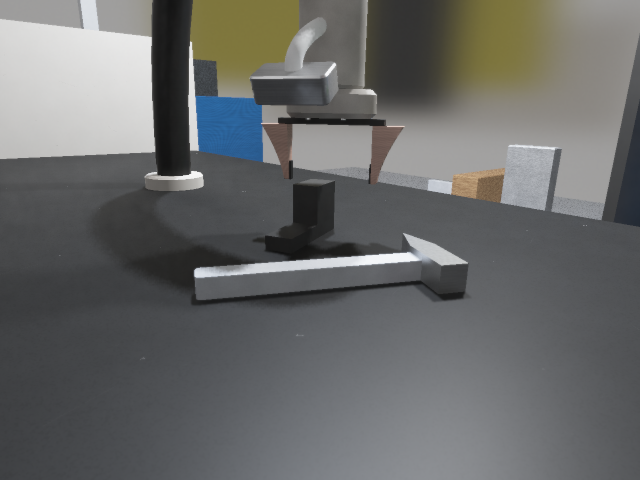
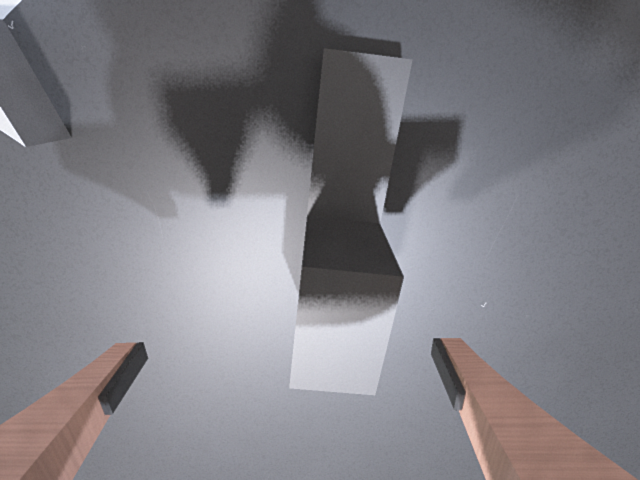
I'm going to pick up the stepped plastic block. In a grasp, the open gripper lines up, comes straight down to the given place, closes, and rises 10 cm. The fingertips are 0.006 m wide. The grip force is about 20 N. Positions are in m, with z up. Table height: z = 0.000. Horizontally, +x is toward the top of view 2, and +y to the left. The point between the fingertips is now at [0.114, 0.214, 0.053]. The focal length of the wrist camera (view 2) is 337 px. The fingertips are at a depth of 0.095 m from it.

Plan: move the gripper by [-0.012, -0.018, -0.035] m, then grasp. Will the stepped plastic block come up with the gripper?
Yes.

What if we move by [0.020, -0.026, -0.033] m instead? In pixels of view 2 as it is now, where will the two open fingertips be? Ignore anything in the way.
[252, 237] and [484, 233]

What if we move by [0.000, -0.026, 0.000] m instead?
[240, 349] and [525, 345]

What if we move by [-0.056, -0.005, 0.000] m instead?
[193, 475] and [422, 472]

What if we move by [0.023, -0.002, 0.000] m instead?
[137, 279] and [452, 274]
